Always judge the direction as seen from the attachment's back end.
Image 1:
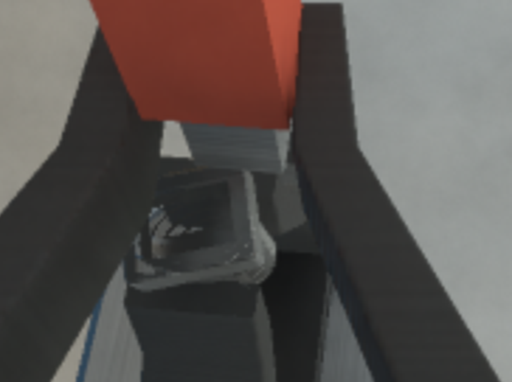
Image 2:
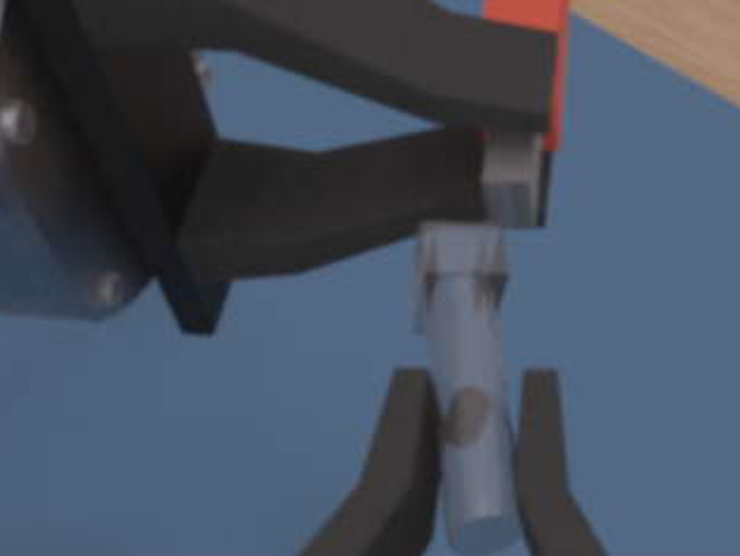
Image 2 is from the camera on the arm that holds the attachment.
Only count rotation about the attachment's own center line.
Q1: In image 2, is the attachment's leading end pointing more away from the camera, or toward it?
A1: Away
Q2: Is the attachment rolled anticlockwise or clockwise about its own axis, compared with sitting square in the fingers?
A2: Clockwise
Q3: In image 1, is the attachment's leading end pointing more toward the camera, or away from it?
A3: Toward
